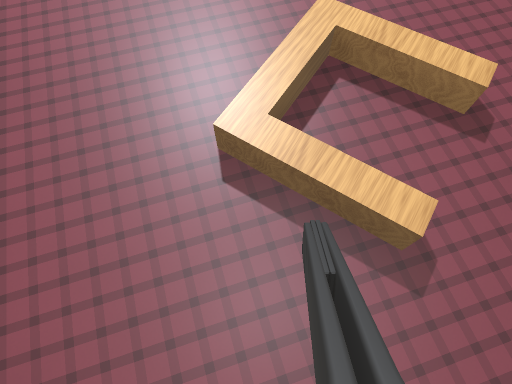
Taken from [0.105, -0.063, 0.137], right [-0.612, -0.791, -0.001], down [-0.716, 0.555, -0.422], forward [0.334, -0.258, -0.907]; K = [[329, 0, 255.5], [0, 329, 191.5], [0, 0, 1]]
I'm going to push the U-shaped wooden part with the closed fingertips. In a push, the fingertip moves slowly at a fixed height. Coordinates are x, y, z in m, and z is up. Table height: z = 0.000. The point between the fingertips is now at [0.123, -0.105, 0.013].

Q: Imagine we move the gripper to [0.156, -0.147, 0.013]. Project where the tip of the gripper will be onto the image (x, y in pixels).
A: [333, 125]

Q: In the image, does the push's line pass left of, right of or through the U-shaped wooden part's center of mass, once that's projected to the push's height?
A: Through it

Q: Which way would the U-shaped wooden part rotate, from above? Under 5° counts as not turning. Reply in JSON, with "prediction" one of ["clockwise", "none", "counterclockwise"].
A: {"prediction": "none"}

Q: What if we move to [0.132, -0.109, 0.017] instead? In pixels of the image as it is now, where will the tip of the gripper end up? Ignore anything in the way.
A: [305, 206]

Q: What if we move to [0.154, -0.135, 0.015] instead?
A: [319, 138]
